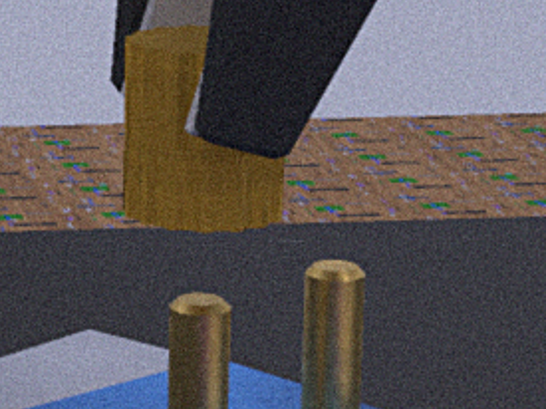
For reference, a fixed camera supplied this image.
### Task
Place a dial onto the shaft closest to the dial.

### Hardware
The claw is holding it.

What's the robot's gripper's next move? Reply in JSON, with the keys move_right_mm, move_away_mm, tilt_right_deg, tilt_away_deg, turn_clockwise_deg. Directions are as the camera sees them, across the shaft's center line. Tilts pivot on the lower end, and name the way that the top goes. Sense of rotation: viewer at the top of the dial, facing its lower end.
{"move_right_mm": 0.0, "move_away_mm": 0.0, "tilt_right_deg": 0, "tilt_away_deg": 0, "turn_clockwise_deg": 0}
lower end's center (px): (202, 212)
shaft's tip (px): (200, 299)
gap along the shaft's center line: 11.6 mm
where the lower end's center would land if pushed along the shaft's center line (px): (200, 299)
